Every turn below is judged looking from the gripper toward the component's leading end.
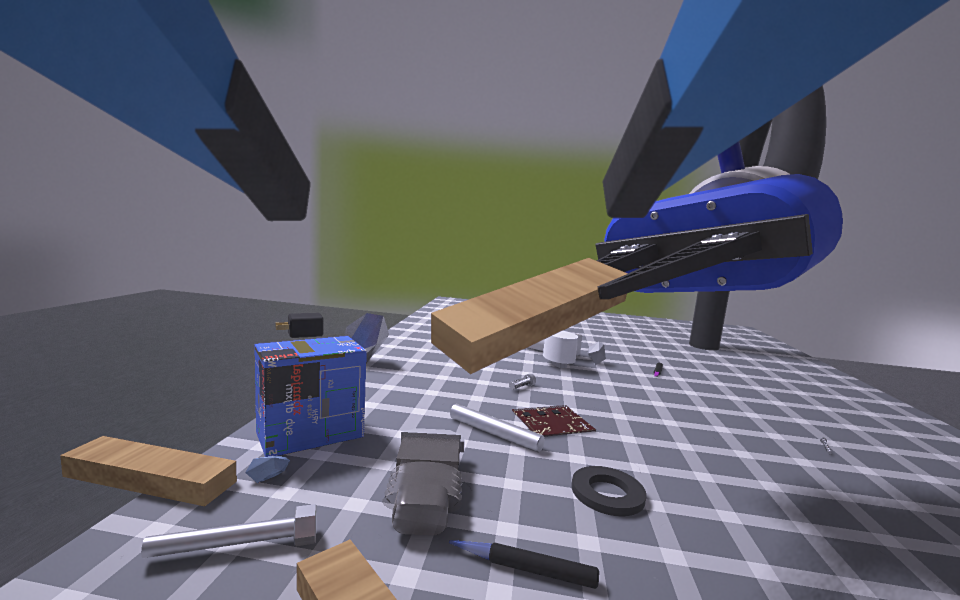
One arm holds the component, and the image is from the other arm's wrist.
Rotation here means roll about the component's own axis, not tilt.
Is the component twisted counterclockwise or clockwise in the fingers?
counterclockwise
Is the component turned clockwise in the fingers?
no
